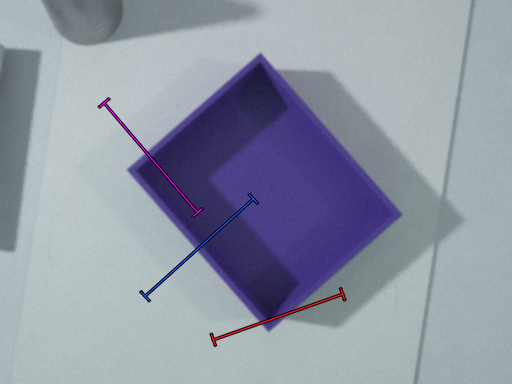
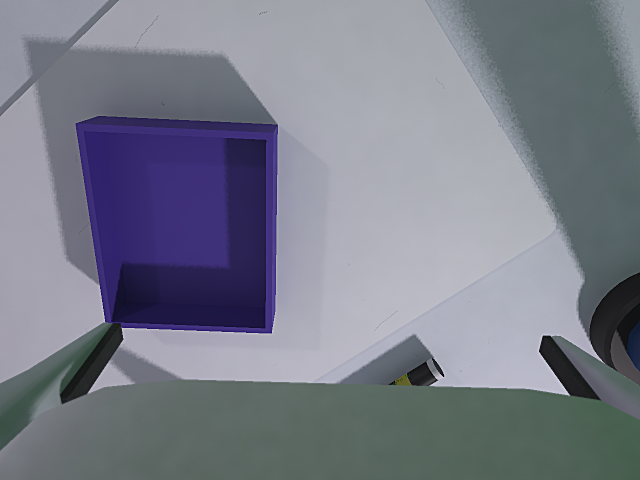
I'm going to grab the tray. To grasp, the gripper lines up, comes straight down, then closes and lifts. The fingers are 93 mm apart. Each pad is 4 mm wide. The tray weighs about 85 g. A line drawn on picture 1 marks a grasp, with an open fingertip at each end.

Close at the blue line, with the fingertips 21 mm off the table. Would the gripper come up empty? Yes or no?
No
